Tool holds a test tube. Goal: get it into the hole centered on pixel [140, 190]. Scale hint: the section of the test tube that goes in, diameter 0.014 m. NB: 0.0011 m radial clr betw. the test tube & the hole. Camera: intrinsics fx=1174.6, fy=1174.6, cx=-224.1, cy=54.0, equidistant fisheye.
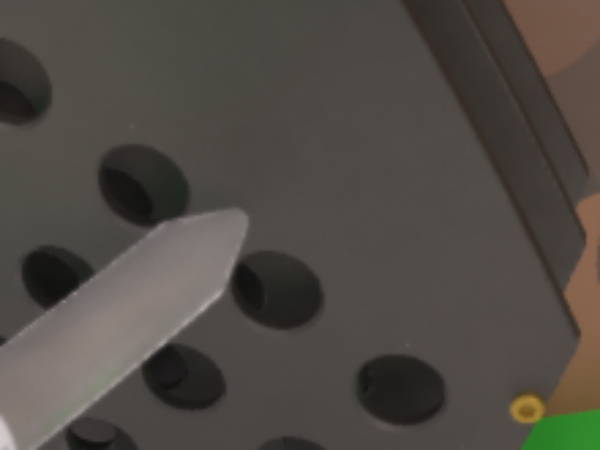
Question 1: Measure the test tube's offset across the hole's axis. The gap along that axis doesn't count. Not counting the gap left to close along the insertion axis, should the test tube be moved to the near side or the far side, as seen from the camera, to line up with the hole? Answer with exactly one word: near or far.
far

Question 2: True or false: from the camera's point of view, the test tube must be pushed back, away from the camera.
True

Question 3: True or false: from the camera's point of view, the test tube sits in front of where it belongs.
True

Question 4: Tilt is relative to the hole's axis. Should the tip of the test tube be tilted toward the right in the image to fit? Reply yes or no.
no

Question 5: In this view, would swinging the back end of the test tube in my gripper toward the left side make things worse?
Yes

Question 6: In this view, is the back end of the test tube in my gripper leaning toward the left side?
Yes

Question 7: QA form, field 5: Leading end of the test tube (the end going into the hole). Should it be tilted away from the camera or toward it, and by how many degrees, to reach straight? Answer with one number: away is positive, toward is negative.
13°

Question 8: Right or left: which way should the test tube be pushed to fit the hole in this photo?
It should be pushed to the left.
